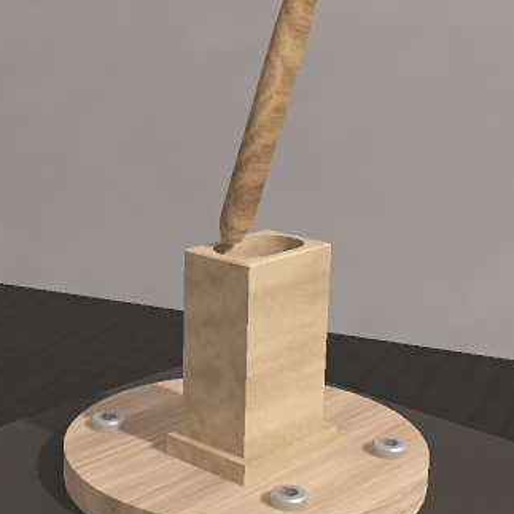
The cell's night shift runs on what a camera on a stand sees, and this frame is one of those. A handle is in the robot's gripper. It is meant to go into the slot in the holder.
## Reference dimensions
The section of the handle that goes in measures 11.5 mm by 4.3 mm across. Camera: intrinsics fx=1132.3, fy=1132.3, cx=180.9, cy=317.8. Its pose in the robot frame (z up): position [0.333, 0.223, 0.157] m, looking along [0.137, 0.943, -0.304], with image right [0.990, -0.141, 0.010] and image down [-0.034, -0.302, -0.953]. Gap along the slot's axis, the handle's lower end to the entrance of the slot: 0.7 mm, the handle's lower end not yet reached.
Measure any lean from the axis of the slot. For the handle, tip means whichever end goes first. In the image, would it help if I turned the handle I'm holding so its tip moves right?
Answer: Yes
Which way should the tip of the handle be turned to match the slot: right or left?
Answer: Right
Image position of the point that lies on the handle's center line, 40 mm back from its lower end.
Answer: x=294, y=20
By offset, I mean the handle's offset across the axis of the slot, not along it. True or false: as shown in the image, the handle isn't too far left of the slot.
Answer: False
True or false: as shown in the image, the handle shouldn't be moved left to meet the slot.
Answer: True
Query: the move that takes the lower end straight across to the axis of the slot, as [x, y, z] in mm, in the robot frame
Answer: [5.0, -1.1, 0.0]
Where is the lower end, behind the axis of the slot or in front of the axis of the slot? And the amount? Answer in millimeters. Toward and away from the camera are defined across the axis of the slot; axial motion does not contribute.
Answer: 0.0 mm
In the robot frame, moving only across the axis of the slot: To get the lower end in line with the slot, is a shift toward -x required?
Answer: no
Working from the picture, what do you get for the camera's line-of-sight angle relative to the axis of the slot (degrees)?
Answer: 76°
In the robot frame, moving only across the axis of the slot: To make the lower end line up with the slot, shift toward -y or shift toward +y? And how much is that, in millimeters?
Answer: -y, 1.1 mm
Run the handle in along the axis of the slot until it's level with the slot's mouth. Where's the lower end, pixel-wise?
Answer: x=230, y=245
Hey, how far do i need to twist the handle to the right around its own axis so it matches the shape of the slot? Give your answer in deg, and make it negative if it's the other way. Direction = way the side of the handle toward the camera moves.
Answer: -25
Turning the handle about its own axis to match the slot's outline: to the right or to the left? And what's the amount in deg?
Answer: left, 25°
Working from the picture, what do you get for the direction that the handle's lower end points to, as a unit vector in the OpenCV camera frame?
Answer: [-0.26, 0.93, 0.25]
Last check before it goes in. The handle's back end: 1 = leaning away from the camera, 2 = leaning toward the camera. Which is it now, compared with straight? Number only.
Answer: 1
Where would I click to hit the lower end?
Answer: x=230, y=241
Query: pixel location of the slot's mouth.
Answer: x=258, y=245
